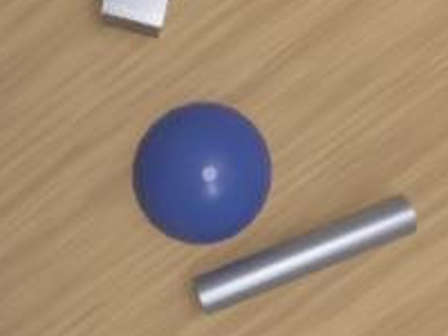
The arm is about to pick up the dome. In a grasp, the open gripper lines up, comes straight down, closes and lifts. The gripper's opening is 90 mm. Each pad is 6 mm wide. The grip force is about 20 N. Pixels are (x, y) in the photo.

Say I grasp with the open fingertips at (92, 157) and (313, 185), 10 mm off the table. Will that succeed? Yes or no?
Yes
